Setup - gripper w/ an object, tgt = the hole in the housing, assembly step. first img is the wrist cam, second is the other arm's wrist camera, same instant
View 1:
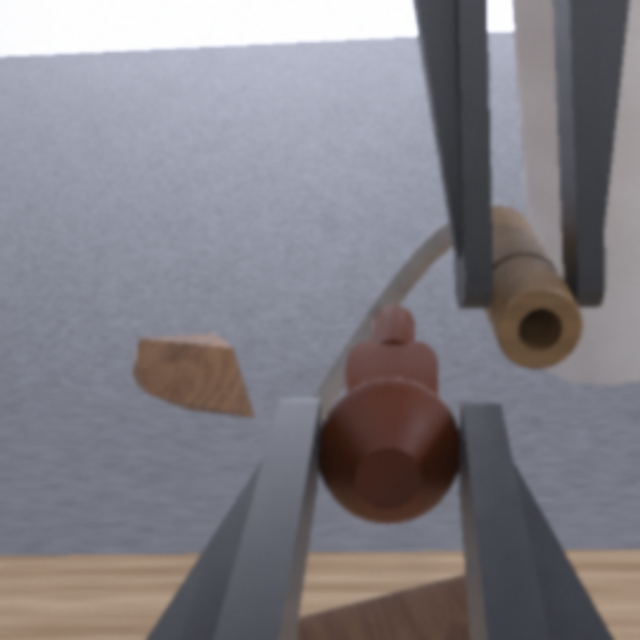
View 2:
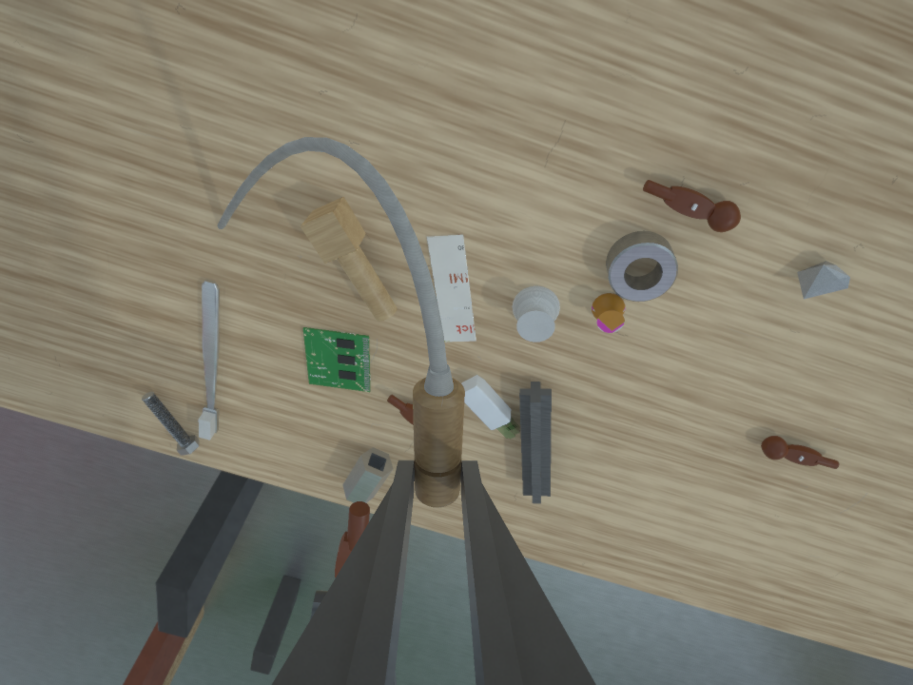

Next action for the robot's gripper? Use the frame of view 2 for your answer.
Swing the object's rear end 7 degrees right and 4 degrees farther from the camera, pivoting on its tip. Move the object 23.5 mm right and 0.8 mm farther from the camera. Then slide it straight in.

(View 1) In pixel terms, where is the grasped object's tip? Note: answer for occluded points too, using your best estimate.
(393, 324)

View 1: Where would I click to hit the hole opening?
(540, 329)

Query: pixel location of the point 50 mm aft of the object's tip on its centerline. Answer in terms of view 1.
(389, 467)

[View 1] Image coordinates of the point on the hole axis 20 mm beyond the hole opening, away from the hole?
(569, 388)

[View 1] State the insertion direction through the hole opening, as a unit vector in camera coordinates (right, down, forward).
[-0.17, -0.25, 0.95]

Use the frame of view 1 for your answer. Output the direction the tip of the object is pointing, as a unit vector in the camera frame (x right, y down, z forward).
[-0.06, -0.16, 0.99]

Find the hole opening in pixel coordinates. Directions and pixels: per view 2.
(437, 489)

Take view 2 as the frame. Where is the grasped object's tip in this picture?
(359, 508)

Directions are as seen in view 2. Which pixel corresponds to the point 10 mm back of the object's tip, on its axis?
(357, 531)

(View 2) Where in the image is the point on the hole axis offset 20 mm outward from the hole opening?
(436, 530)

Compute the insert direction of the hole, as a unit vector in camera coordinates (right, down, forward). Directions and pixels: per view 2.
[0.03, -0.81, -0.59]

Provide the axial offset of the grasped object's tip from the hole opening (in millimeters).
4.8 mm

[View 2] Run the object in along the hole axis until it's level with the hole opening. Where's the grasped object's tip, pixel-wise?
(358, 498)

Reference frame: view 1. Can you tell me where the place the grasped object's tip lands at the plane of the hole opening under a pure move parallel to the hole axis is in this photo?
(390, 311)
